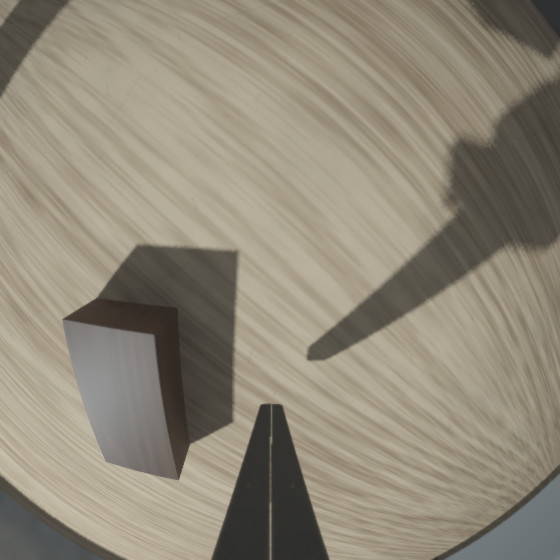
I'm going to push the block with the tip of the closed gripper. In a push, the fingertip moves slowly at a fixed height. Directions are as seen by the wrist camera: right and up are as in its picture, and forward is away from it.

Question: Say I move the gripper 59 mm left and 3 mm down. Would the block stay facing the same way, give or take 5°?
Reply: Yes.

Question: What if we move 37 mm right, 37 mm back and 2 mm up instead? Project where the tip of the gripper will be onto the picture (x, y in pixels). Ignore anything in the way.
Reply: (400, 449)

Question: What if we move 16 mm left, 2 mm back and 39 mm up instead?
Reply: (224, 308)

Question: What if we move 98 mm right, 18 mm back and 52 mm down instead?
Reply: (481, 492)
